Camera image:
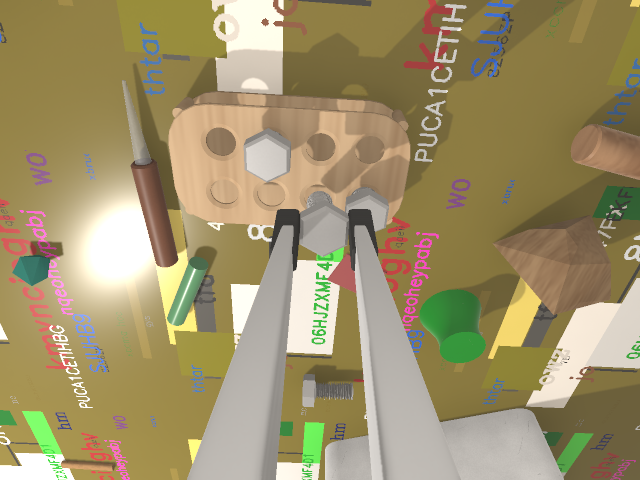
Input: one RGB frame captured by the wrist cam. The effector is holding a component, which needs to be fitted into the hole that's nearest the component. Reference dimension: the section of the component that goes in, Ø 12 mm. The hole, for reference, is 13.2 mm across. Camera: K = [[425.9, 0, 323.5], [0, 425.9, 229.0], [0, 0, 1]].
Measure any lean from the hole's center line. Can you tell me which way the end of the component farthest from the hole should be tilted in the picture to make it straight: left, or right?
Left

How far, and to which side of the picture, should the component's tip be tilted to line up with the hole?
4° to the right

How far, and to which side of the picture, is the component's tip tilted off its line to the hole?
4° to the left

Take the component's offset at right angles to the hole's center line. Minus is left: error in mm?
1 mm

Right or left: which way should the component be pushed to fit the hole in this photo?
It should be pushed to the left.

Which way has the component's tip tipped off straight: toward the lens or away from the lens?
Away from the lens, by 9°.

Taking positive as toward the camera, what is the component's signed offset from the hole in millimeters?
+1 mm
